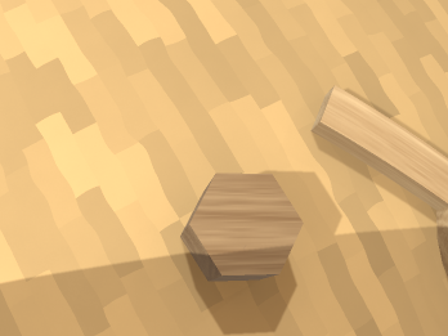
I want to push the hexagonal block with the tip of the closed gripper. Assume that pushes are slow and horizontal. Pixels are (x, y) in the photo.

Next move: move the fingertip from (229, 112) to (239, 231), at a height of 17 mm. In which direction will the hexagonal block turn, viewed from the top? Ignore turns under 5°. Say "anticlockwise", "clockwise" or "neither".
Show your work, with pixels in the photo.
In the photo, it goes mostly down.
The center of mass is at (239, 229).
The push's line passes through the center of mass.
Pushing down, through the center of mass, slides it with almost no turn.
Answer: neither
